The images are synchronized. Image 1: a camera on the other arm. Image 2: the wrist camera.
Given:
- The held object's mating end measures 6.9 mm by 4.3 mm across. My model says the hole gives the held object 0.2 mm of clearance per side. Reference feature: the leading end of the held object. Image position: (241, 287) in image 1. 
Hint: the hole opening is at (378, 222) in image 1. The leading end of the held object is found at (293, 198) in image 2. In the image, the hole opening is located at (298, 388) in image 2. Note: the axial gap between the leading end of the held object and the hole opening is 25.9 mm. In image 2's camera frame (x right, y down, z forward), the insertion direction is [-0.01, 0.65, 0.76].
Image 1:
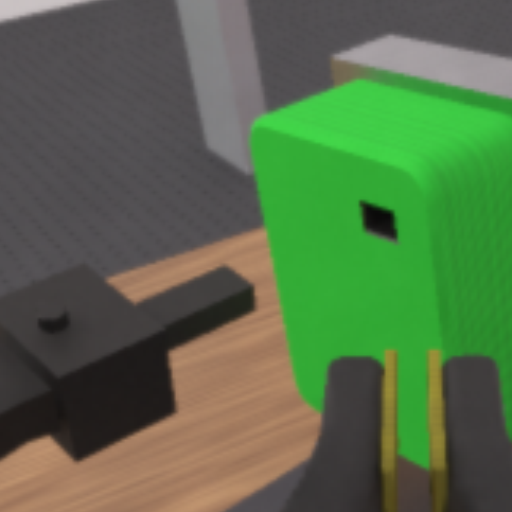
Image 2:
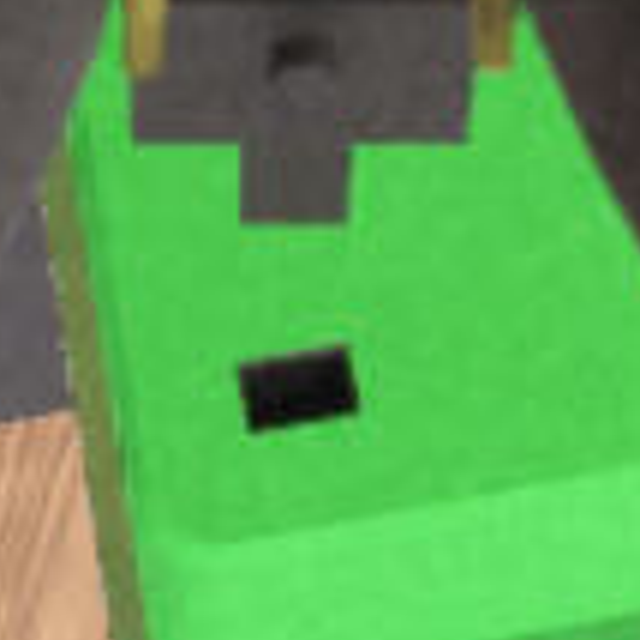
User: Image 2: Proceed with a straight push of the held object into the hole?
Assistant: Not yet. Turn the held object 10° counterclockwise, as seen from its back end. Then slide it straight in.
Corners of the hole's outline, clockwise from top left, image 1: (361, 202), (392, 213), (396, 242), (365, 230)
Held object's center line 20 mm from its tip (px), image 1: (115, 343)
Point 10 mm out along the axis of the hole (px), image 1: (328, 246)
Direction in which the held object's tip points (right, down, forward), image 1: [0.74, -0.41, 0.54]
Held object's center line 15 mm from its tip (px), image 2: (298, 69)
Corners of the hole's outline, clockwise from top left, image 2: (240, 366), (343, 347), (356, 409), (252, 429)
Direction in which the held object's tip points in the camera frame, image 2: [-0.04, 0.65, 0.76]
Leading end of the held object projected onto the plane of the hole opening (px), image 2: (297, 389)
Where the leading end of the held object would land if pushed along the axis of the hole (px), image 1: (379, 221)
